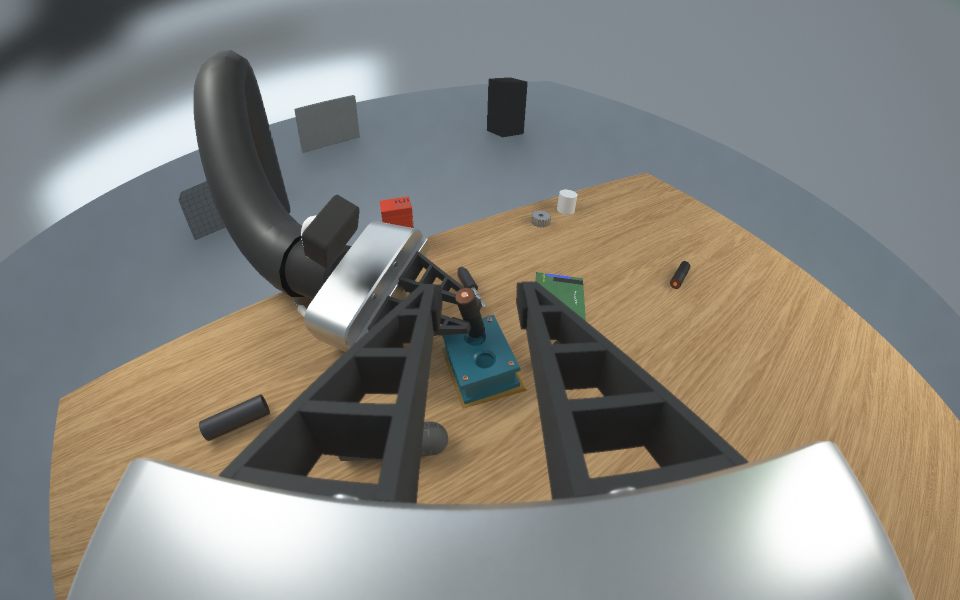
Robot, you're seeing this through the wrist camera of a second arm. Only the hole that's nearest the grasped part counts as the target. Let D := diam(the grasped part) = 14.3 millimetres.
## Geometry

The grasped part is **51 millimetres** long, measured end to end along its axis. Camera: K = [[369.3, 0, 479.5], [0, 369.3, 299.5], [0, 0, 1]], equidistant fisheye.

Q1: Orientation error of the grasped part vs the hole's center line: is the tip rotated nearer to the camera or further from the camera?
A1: Further
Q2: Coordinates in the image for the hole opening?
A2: (475, 337)
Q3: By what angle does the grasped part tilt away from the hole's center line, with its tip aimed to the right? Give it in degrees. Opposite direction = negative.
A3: 6
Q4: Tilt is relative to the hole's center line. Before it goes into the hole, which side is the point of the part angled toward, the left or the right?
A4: It's angled toward the right.
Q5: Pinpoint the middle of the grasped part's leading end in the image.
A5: (476, 330)
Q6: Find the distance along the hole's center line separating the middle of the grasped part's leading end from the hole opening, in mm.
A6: 4.4 mm
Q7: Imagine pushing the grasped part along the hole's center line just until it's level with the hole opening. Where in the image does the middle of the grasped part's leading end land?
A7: (476, 334)
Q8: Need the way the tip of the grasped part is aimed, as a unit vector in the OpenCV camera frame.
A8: [0.16, 0.56, 0.81]
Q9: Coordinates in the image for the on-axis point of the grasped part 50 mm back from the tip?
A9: (464, 295)
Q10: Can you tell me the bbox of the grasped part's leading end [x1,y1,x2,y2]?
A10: [467, 323, 485, 338]
